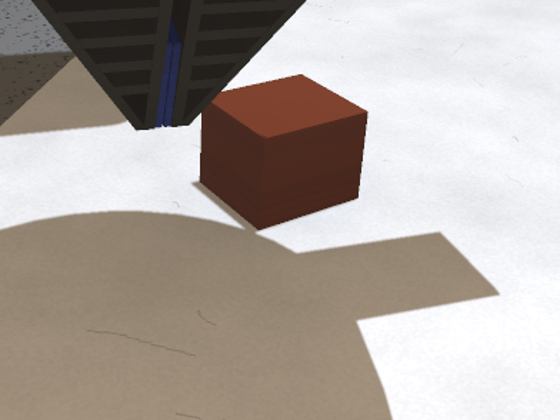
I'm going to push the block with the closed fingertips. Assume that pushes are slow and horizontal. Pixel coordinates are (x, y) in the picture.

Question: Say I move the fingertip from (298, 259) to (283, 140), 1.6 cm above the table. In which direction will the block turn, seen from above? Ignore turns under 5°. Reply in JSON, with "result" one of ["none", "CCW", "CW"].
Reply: {"result": "CW"}
